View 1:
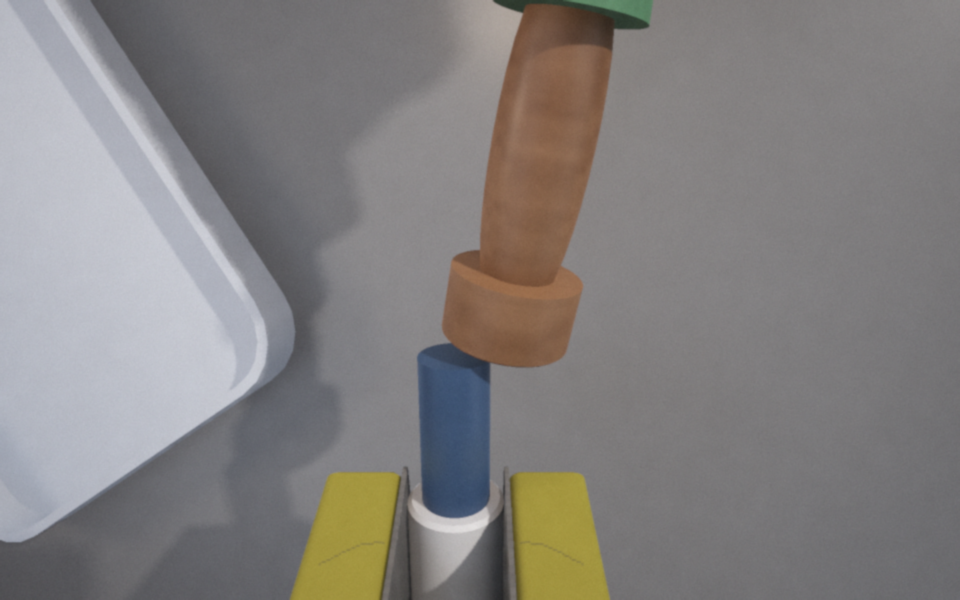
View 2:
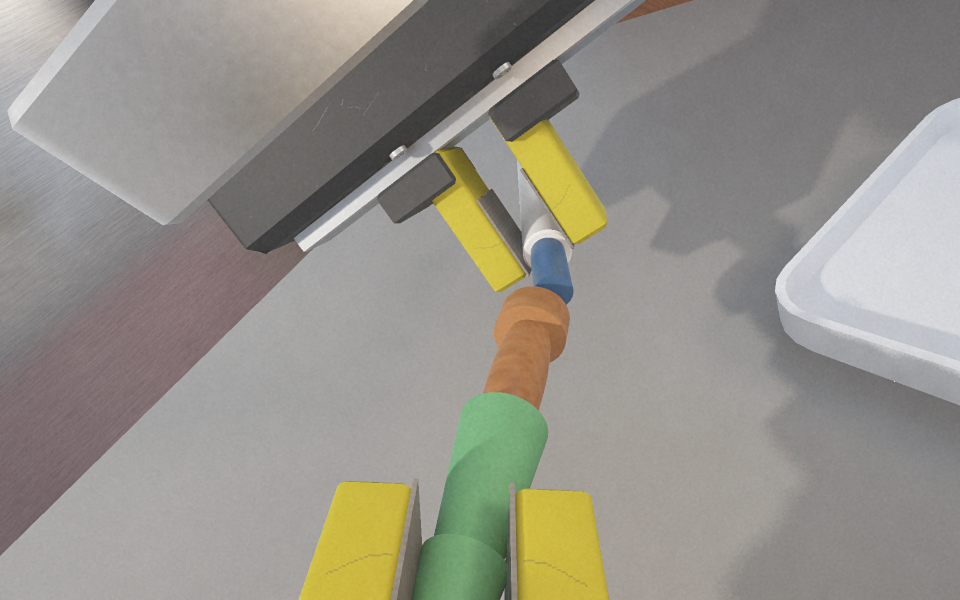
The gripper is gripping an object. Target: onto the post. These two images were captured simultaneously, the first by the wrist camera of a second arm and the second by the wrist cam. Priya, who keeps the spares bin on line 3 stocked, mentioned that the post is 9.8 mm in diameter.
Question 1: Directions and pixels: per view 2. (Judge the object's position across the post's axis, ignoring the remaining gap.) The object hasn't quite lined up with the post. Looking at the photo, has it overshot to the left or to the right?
It has overshot to the left.

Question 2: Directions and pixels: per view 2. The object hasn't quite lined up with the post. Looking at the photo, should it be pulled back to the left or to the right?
It should be pulled back to the right.

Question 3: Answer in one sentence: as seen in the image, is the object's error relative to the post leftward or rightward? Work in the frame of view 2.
Its error is leftward.

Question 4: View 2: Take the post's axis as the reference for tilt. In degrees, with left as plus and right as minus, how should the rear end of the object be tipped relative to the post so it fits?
-11°

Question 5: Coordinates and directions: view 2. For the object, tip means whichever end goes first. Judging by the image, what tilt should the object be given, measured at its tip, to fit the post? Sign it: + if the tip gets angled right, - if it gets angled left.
-11°

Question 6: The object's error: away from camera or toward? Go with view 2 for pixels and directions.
Away from the camera.
